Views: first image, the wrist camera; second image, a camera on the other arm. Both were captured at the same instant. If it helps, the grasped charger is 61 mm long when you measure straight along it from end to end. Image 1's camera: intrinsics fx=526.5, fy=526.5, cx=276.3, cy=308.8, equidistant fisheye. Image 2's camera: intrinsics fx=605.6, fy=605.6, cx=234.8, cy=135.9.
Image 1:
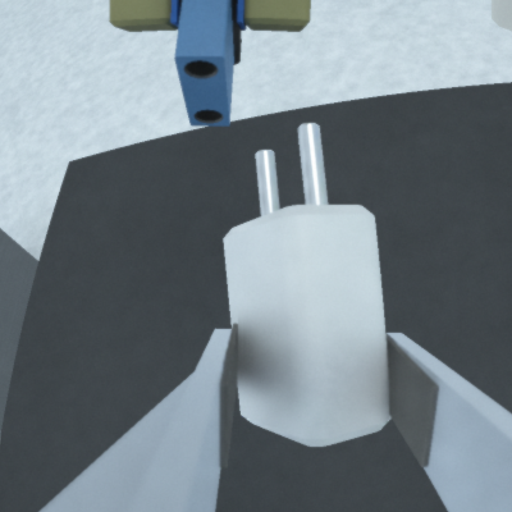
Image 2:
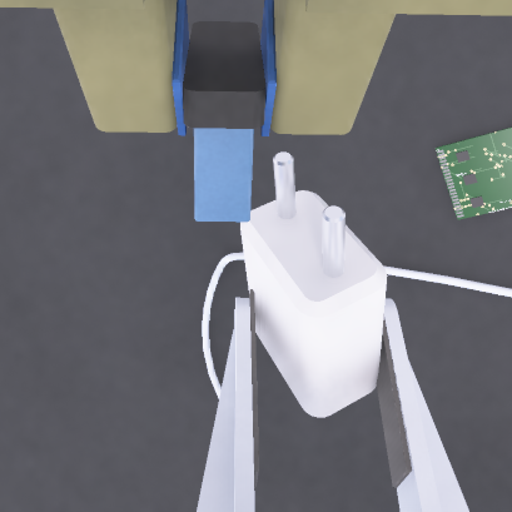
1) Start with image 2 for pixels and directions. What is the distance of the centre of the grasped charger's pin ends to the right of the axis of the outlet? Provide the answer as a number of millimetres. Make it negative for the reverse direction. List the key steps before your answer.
Tip at (307, 183), outlet at (223, 175)
Gap along the axis ≈ 6.3 mm
Pushed straight in, it lands at (309, 156)
Its miss has a component of 85.1 px right
Scale that way ≈ 5.31 px/mm
Offset = 85.1 / 5.31 = 16.0 mm
Final answer: 16.0

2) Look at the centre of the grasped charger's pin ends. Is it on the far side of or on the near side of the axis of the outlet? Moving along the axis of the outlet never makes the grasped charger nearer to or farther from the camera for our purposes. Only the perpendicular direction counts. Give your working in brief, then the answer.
Image 2: tip at (307, 183), outlet at (223, 175)
Image 1: tip at (284, 139), outlet at (205, 95)
Let g be the gap along the axis, d the offset away from image 2's camera, and s the offset to the right in image 2
s ≈ 16.0 mm
In image 2 it looks 1.4 mm out along the axis: 0.84 g - 0.54 d + 0.05 s = 1.4
In image 1 it looks 8.0 mm out along the axis: 0.86 g + 0.5 d - 0.11 s = 8.0
Solving: g = 6.3 mm, d = 8.7 mm
Final answer: far side

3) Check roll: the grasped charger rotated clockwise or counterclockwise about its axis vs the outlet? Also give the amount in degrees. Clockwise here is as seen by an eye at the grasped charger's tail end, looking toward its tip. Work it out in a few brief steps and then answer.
Across its tip, its midline runs from (297, 186) to (315, 179)
Matched to the outlet, that would run from (296, 183) to (317, 182)
So it's rolled about 25° clockwise
Final answer: clockwise, 25°

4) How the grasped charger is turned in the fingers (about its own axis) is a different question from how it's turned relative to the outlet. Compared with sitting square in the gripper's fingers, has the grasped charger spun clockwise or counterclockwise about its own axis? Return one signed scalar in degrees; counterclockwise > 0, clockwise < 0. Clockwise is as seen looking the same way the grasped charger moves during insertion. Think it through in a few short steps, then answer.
Across its tip, its midline runs from (297, 186) to (315, 179)
Square in the fingers, that would run from (296, 183) to (317, 182)
So it's rolled about 26° clockwise
Final answer: -26

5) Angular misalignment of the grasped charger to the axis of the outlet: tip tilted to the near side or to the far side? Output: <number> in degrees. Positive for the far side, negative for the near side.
-10

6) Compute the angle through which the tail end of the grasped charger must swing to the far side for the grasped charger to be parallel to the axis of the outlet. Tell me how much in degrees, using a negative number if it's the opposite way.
-10
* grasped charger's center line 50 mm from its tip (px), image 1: (307, 376)
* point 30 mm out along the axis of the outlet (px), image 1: (194, 235)
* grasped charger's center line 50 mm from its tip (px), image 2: (312, 330)
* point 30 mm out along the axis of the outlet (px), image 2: (221, 297)
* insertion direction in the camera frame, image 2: [0.02, -0.87, -0.48]
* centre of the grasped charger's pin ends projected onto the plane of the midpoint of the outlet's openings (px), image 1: (285, 113)

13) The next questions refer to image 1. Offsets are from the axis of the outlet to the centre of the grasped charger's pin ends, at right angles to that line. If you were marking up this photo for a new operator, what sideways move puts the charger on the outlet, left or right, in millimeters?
Left, 16.9 mm

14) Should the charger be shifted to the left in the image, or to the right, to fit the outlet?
It should be shifted to the left.
